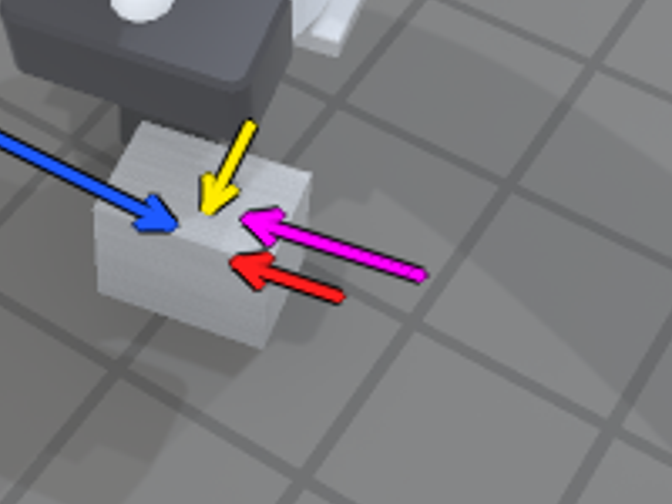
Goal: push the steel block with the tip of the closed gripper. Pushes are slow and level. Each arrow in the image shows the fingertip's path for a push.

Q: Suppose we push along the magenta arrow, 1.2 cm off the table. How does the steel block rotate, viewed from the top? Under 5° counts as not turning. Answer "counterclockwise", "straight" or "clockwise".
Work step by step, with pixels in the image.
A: The push goes from (420, 275) to (248, 219).
In the image, it goes mostly left.
The center of mass is at (202, 234). Projected to the push's height, it's at (201, 249).
The push's line passes above the center of mass.
Pushing left, above the center of mass, turns it counterclockwise.
Answer: counterclockwise
